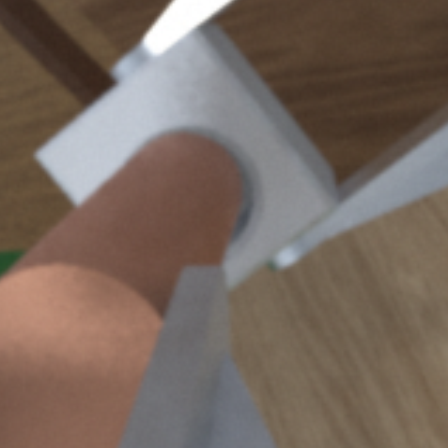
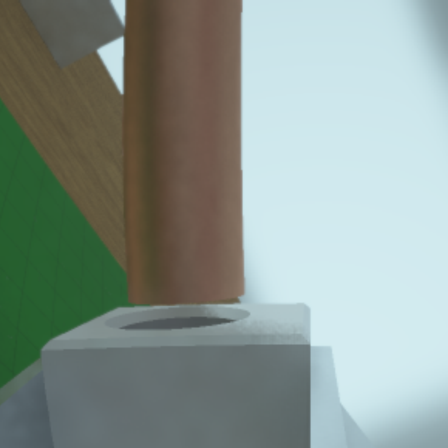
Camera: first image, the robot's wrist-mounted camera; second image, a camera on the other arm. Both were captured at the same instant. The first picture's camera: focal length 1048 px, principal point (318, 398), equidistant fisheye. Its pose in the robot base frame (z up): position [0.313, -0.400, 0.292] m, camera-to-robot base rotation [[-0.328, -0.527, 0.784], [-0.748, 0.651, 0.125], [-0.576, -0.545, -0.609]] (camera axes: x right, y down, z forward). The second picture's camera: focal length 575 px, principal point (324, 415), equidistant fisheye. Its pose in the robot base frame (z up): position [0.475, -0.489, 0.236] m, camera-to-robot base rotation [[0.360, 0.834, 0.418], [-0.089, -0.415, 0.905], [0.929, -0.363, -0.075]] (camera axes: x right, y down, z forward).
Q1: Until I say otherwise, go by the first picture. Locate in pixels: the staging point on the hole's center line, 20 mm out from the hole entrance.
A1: (176, 219)
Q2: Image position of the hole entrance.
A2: (188, 199)
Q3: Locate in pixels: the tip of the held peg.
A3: (183, 190)
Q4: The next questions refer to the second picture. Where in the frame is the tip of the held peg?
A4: (186, 296)
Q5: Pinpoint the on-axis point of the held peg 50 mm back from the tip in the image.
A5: (182, 39)
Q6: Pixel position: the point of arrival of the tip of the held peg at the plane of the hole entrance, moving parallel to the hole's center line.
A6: (187, 317)
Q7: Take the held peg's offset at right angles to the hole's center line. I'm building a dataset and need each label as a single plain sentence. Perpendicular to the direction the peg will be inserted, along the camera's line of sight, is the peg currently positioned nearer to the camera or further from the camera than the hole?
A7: It is positioned nearer to the camera.
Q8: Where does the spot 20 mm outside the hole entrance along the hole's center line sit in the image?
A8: (173, 212)
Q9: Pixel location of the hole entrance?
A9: (177, 316)
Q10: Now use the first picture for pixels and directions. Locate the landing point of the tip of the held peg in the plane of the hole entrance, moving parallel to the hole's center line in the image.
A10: (185, 187)
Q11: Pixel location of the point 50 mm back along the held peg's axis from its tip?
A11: (143, 252)
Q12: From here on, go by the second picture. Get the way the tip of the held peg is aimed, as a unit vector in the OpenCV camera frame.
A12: [0.01, 0.95, 0.31]
